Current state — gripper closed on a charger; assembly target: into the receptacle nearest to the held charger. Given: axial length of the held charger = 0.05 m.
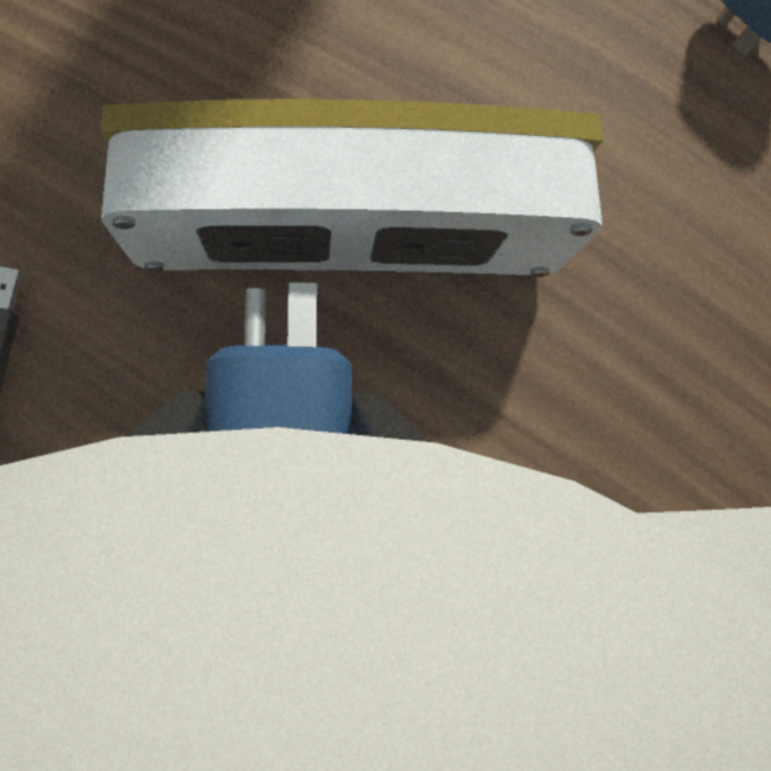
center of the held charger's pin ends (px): [280, 289]
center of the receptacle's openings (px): [265, 245]
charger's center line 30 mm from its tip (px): [278, 414]
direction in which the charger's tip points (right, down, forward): [0.02, -0.99, 0.14]
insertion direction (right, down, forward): [0.02, -0.99, 0.14]
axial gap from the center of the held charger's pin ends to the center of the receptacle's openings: 11.8 mm
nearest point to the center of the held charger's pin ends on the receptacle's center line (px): [264, 291]
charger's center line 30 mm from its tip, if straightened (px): [278, 414]
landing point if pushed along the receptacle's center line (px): [281, 242]
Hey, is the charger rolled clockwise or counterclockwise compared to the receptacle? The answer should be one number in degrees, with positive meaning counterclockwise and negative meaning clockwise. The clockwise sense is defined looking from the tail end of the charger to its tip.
-2.7
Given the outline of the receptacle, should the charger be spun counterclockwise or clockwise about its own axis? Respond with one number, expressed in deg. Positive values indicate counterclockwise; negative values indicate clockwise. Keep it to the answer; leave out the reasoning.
2.7
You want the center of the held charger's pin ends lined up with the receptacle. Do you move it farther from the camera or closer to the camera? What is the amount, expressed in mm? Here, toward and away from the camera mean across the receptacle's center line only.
farther, 2.4 mm
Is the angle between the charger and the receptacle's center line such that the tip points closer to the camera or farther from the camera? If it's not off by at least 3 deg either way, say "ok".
ok
